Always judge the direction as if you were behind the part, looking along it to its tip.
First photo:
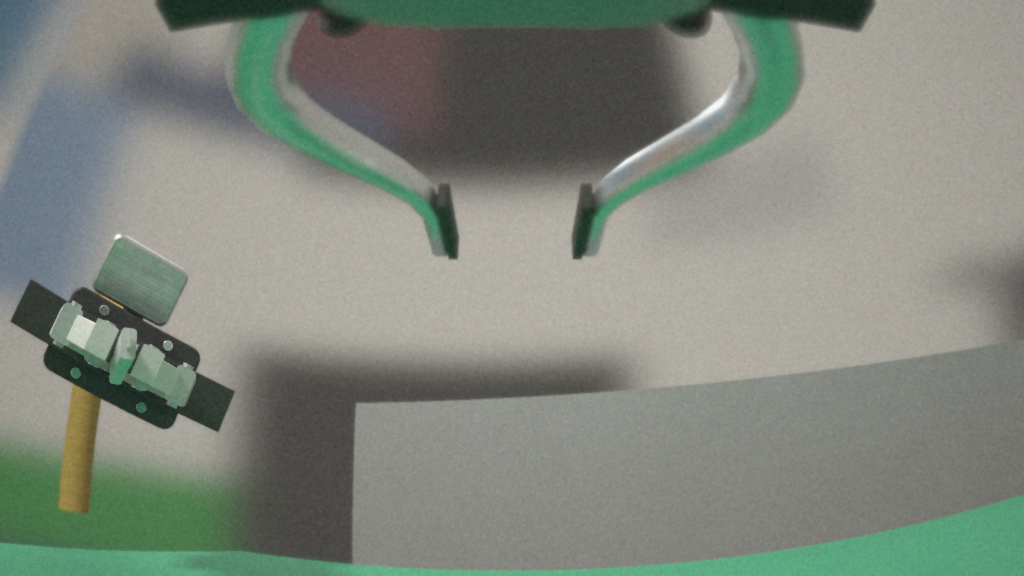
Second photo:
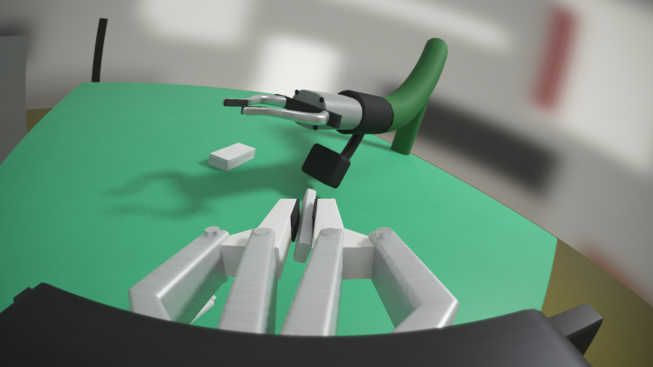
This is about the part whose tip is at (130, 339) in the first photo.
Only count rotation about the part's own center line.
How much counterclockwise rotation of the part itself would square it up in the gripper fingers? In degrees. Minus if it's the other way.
21
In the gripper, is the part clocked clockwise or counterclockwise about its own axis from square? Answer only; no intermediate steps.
clockwise
